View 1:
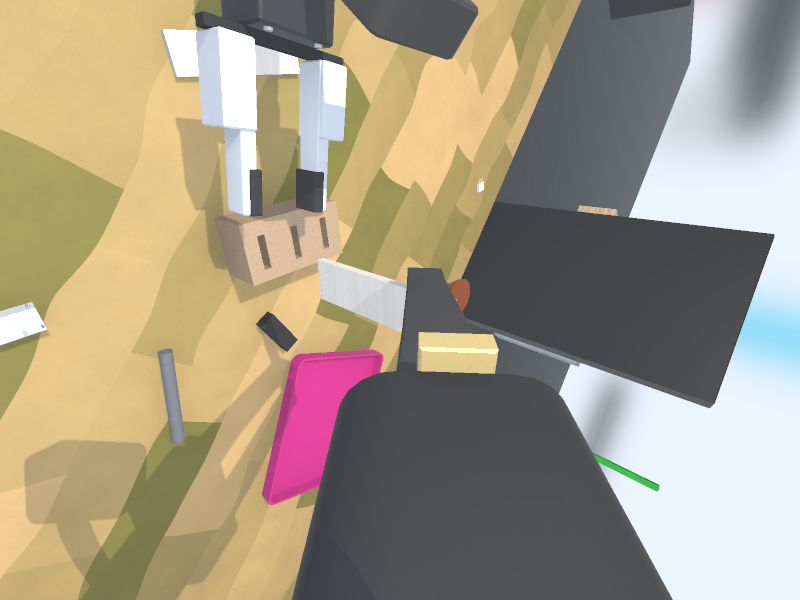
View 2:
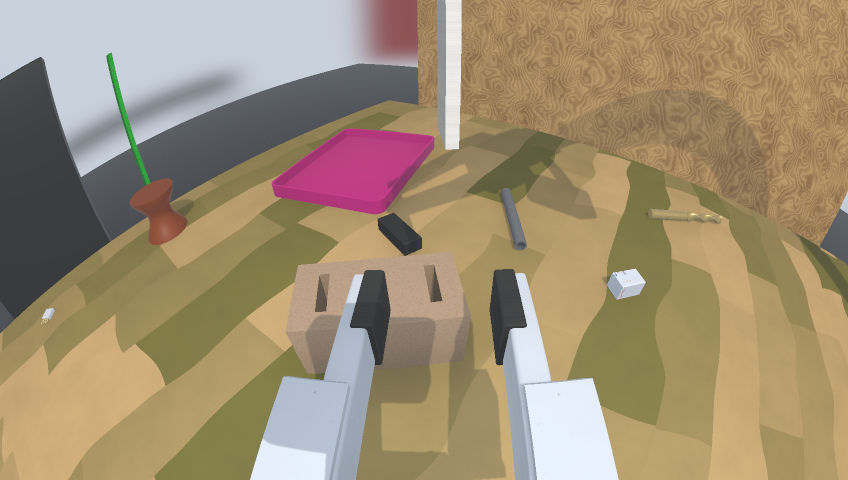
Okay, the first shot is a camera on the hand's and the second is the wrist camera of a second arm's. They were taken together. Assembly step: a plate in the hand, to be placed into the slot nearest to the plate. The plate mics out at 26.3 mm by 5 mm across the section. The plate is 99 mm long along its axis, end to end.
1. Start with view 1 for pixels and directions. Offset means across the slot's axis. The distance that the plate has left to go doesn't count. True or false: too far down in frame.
True
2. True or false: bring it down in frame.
False
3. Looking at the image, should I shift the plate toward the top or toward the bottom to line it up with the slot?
Shift it toward the top of the image.
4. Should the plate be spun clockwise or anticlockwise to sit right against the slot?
anticlockwise
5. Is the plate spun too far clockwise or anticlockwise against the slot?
clockwise
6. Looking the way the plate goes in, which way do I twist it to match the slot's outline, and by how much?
Counterclockwise, 4°
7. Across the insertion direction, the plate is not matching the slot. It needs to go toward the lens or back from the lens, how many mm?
Back from the lens, 4.0 mm.
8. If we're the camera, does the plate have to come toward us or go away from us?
away from us
